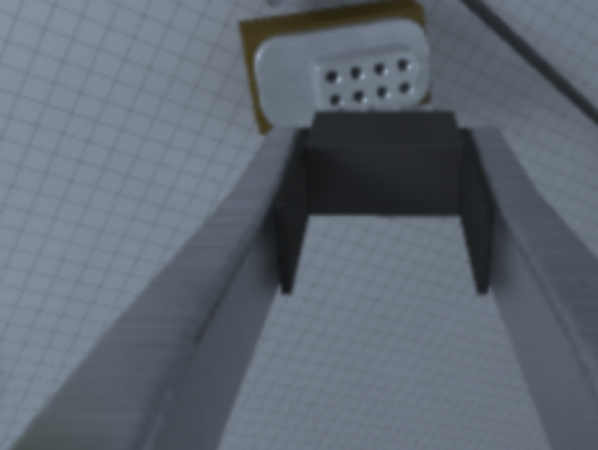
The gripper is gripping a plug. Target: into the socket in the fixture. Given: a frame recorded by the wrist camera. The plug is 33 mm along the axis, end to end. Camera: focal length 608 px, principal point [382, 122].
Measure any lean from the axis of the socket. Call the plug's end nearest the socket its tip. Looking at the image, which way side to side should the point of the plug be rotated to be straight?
Left
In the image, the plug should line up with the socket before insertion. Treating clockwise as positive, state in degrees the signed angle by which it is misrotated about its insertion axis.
+6°
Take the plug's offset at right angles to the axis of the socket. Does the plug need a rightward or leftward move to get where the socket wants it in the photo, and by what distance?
Rightward, 7 mm
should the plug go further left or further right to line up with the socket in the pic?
further right
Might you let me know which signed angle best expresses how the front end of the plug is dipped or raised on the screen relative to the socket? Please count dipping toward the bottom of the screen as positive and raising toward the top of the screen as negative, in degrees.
-3°
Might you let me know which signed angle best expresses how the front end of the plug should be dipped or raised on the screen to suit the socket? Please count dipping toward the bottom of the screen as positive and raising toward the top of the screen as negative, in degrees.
+3°
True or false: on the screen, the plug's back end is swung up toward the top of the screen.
False
